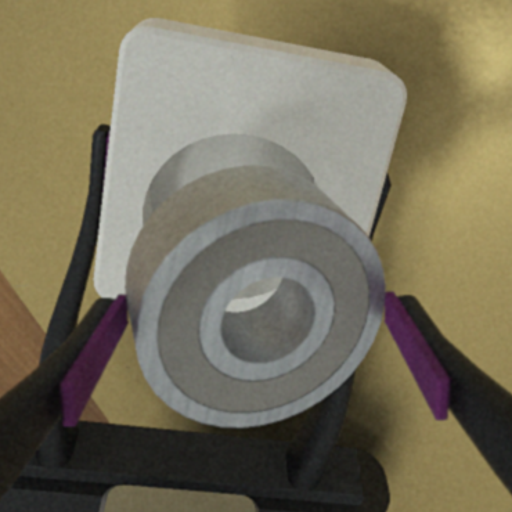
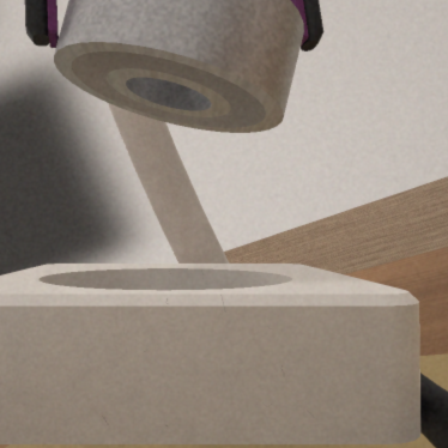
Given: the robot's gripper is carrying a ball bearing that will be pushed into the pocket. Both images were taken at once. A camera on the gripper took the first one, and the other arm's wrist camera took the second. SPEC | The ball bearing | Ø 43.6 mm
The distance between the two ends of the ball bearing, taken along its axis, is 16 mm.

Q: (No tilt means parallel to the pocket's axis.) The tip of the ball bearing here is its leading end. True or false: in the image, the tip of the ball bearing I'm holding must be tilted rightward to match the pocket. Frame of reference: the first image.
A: True
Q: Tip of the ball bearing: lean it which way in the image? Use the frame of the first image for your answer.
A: Right
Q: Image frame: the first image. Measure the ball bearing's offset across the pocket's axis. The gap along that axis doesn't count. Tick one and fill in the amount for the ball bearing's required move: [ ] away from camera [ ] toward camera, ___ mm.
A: Away from camera, 4.3 mm
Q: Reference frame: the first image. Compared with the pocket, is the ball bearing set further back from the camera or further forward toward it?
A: Further forward
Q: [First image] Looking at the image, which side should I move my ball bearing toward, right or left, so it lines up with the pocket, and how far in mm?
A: Left, 1.3 mm
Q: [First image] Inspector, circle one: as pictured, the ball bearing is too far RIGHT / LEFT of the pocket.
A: Right
